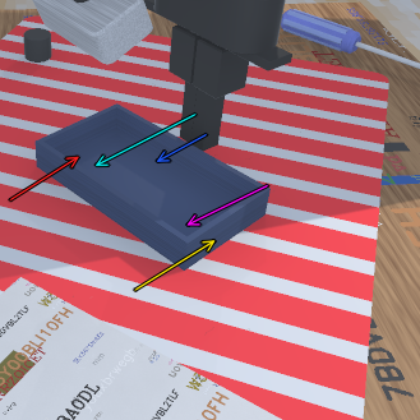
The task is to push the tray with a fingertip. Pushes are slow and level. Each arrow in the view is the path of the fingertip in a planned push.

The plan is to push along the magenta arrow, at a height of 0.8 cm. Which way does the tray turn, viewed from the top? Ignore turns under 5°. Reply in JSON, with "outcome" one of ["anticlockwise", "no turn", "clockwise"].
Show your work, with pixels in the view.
The push goes from [267, 185] to [188, 224].
In the view, it goes mostly left.
The center of mass is at [146, 181].
The push's line passes below the center of mass.
Pushing left, below the center of mass, turns it clockwise.
Answer: {"outcome": "clockwise"}
